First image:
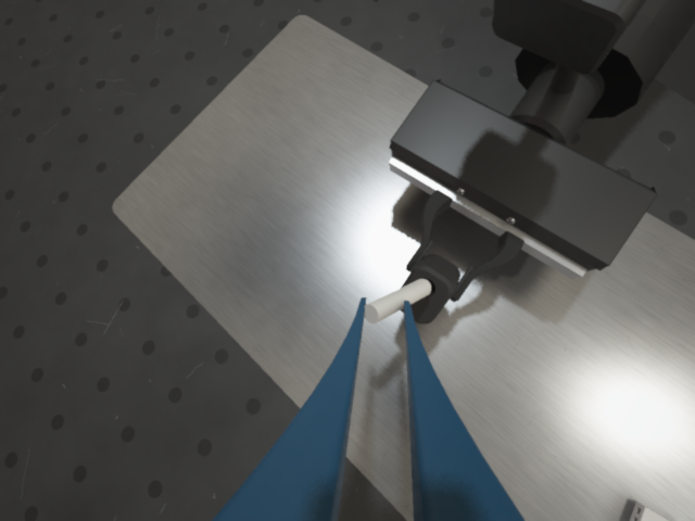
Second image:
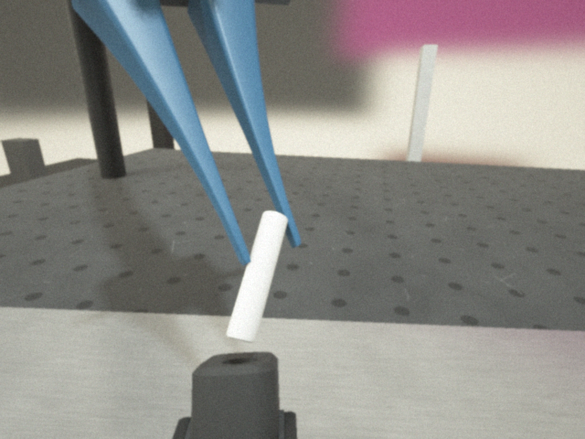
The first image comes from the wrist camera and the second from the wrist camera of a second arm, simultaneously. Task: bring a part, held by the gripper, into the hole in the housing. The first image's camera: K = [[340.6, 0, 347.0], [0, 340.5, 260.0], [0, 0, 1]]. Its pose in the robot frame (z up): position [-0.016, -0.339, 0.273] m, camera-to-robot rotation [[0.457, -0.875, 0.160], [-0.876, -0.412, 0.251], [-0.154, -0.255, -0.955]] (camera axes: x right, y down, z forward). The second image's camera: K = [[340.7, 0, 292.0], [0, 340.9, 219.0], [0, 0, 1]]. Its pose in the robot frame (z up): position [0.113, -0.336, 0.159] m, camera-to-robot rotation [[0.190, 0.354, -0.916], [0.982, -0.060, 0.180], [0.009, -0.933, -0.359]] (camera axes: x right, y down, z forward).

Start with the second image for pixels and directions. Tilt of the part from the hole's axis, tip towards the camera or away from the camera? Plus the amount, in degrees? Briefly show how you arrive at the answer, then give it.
If it were straight, the part would be seen about 85° from end-on
It's seen about 93° from end-on
Its rear end leans 93 - 85 = 8° away from the camera, so its tip points towards the camera
Answer: Towards, 8°
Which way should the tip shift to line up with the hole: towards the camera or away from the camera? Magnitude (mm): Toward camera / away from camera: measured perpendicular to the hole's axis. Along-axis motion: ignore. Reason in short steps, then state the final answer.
The second image: tip at (240, 339), hole at (240, 361)
The first image: tip at (424, 286), hole at (425, 288)
Let g be the gap along the axis, d the offset away from the second image's camera, and s the offset to the right in the second image
s ≈ 0.1 mm
In the second image it looks 6.5 mm out along the axis: 0.99 g + 0.15 d = 6.5
In the first image it looks -0.5 mm out along the axis: 0.41 g + 0.9 d + 0.14 s = -0.5
Solving: g = 7.1 mm, d = -3.8 mm
Answer: Away, 3.8 mm
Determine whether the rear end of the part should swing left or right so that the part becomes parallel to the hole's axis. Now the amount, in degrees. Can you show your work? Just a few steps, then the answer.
Tip at (240, 339)
30 mm back along its center line: (264, 254)
If it were straight, that would be at (239, 249)
The difference has a component of 25.6 px right
At about 2.83 px/mm, that's 25.6 / 2.83 = 9.0 mm
Its rear end leans asin(9.0 / 30) = 17° that way, so its tip points left
Answer: Left, 17°
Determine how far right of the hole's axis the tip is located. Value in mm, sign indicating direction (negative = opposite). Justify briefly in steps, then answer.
Tip at (240, 339), hole at (240, 361)
Gap along the axis ≈ 7.1 mm
Pushed straight in, it lands at (240, 362)
Its miss has a component of 0.4 px right
Scale that way ≈ 3.09 px/mm
Offset = 0.4 / 3.09 = 0.1 mm
Answer: 0.1
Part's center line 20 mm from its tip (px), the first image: (403, 297)
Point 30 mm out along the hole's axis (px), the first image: (410, 308)
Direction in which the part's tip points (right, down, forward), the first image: [0.71, -0.23, 0.67]
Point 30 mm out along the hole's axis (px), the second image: (239, 270)
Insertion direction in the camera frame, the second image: [0.05, 0.97, -0.24]
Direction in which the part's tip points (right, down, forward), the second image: [-0.23, 0.89, -0.40]
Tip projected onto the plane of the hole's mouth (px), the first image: (427, 282)
